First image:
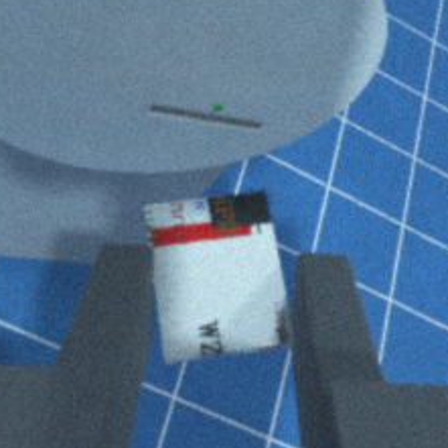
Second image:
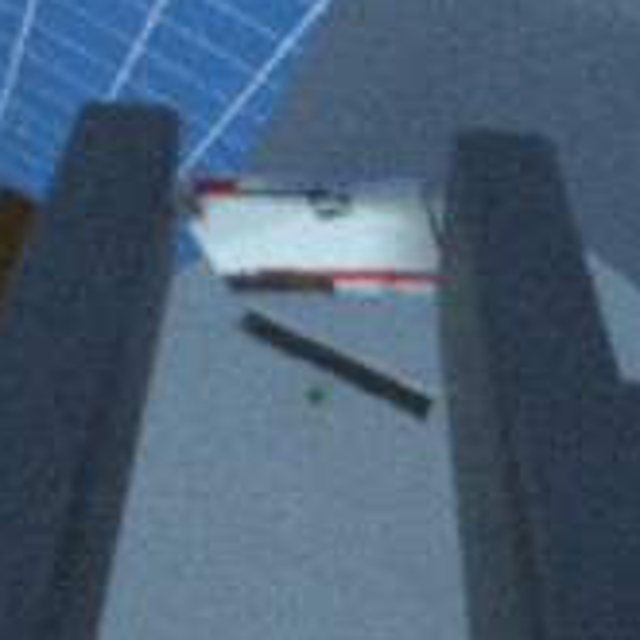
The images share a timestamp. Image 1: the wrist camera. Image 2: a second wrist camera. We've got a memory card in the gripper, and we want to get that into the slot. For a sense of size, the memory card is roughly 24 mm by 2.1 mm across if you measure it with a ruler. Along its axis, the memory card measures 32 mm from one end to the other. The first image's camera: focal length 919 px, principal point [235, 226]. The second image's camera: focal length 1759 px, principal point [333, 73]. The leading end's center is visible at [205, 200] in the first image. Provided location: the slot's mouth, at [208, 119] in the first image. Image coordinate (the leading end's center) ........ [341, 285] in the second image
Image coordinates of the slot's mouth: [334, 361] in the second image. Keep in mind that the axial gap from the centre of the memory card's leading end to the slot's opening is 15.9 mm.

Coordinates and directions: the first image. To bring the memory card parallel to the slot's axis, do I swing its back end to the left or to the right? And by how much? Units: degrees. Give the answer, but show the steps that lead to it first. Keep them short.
Leading end at [205, 200]
30 mm back along its center line: [228, 342]
If it were straight, that would be at [219, 345]
The difference has a component of 9.5 px to the right
At about 5.45 px/mm, that's 9.5 / 5.45 = 1.7 mm
Its back end leans asin(1.7 / 30) = 3° that way, so its leading end points to the left
So: left, 3°

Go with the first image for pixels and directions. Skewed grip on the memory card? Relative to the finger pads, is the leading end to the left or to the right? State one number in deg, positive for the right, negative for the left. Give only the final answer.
-11

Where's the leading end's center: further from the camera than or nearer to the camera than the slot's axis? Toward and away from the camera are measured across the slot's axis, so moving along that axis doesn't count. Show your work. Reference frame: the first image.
The first image: leading end at [205, 200], slot at [208, 119]
The second image: leading end at [341, 285], slot at [334, 361]
Let g be the gap along the axis, d the offset away from the first image's camera, and s the offset to the right in the first image
s ≈ -2.1 mm
In the first image it looks 15.7 mm out along the axis: 0.85 g + 0.53 d = 15.7
In the second image it looks 7.6 mm out along the axis: 0.28 g + 0.92 d + 0.29 s = 7.6
Solving: g = 15.9 mm, d = 4.1 mm
So: further

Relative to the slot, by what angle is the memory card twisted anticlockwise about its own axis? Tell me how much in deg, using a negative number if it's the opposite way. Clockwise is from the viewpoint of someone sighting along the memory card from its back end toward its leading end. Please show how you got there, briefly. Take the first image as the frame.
Across its leading end, its midline runs from [144, 207] to [265, 192]
Matched to the slot, that would run from [148, 194] to [258, 204]
So it's rolled about 24° anticlockwise
So: 24
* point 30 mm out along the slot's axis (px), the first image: [222, 256]
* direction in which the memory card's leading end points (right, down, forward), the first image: [-0.16, -0.88, 0.45]
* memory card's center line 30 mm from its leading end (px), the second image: [297, 194]
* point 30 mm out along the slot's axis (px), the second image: [309, 280]
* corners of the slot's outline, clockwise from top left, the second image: [247, 307], [434, 397], [423, 418], [236, 327]
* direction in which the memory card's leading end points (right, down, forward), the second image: [0.14, 0.39, 0.91]
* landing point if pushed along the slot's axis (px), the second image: [352, 327]
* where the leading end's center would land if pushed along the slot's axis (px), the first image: [198, 130]
